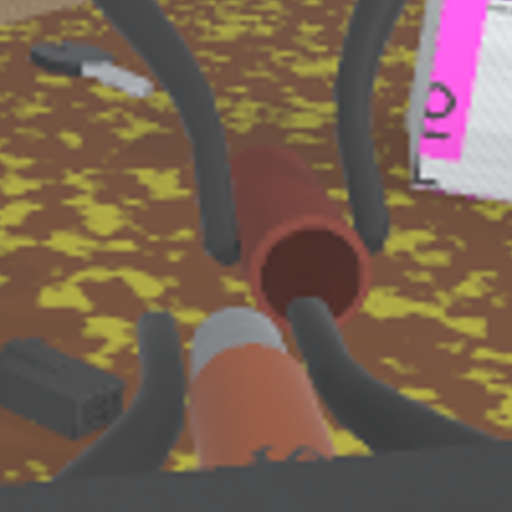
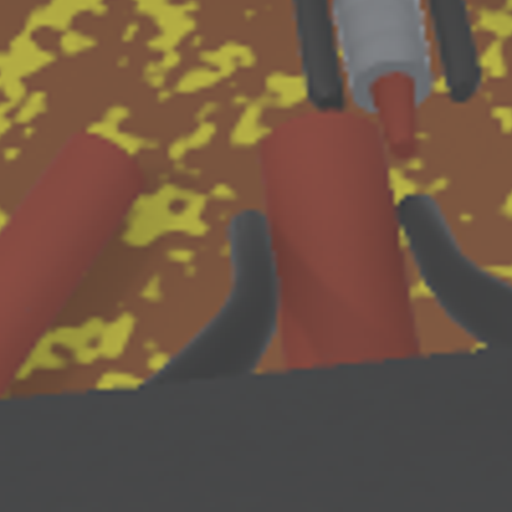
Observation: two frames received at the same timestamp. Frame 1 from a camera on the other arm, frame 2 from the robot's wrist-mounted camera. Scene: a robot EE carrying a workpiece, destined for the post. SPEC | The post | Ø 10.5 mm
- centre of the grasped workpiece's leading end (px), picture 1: (311, 277)
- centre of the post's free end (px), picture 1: (228, 321)
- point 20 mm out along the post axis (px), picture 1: (213, 266)
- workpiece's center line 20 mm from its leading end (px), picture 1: (289, 236)
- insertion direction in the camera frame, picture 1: [0.11, 0.32, -0.94]
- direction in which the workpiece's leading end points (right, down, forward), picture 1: [0.10, 0.27, -0.96]
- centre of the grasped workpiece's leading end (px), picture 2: (321, 147)
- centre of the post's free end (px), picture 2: (404, 149)
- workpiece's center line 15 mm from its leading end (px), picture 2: (338, 265)
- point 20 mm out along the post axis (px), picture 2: (433, 299)
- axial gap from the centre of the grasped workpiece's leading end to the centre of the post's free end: 1.5 mm
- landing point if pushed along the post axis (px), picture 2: (319, 136)
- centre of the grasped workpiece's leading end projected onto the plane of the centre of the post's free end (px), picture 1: (313, 281)

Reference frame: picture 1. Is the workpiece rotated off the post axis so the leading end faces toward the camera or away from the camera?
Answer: toward

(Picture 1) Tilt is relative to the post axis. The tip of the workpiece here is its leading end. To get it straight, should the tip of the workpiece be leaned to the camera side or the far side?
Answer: Lean it 3° to the far side.

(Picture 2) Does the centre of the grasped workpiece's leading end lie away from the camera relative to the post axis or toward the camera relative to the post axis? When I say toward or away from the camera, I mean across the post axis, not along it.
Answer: toward

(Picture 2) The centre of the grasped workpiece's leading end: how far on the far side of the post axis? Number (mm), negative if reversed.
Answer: -4.9
